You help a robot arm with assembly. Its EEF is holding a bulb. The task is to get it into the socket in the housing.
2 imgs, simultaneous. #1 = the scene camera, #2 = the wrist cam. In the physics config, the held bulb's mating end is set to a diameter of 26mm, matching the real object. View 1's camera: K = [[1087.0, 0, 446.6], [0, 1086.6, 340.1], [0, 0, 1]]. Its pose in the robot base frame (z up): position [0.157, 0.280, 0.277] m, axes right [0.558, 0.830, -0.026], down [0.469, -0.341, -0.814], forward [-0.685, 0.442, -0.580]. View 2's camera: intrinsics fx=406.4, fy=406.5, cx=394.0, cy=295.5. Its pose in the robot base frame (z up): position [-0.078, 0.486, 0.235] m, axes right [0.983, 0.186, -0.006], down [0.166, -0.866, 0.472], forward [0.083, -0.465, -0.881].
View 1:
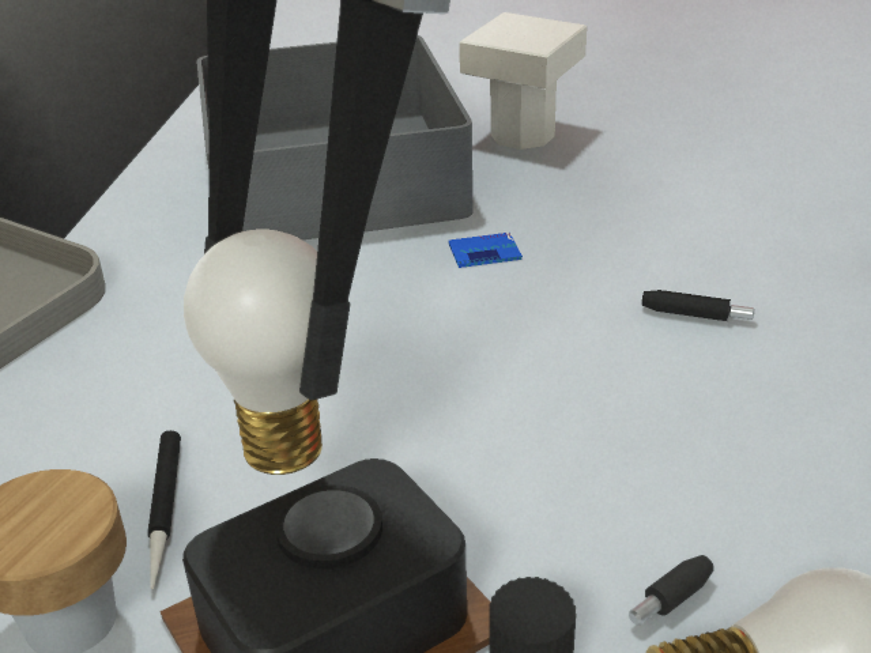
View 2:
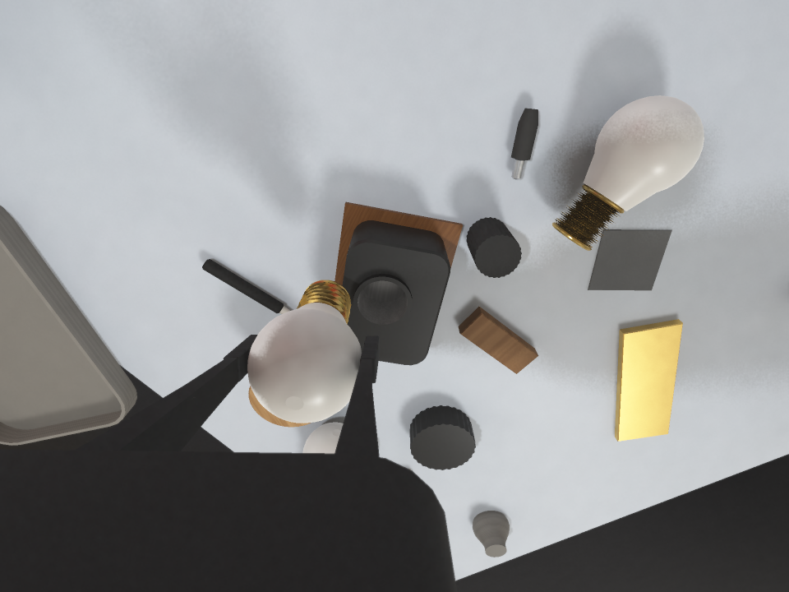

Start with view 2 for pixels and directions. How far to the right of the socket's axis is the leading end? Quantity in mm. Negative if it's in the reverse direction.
-29.4

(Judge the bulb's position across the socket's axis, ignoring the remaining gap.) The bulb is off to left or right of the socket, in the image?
Left

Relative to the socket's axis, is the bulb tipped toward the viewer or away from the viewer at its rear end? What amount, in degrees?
1° toward
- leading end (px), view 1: (283, 450)
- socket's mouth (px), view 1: (328, 521)
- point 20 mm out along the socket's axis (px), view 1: (322, 472)
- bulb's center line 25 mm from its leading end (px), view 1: (274, 388)
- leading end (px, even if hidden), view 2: (327, 300)
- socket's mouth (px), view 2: (382, 303)
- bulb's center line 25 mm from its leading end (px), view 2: (319, 325)
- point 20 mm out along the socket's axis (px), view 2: (381, 322)
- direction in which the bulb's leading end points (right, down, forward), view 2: [0.00, -0.46, 0.89]
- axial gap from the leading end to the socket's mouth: 7.7 mm
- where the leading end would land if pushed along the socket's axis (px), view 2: (329, 293)
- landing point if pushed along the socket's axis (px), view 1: (286, 468)

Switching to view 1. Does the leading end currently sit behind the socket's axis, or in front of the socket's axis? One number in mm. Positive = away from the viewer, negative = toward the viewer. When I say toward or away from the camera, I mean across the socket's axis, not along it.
27.3

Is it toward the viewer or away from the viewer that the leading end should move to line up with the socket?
toward
